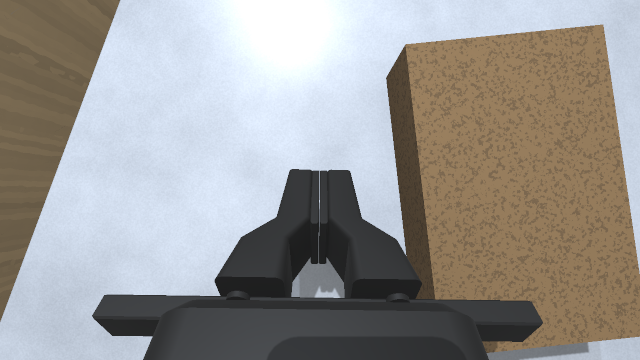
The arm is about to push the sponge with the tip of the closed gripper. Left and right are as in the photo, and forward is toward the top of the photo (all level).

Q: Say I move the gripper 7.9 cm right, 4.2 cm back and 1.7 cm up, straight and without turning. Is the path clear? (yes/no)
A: no
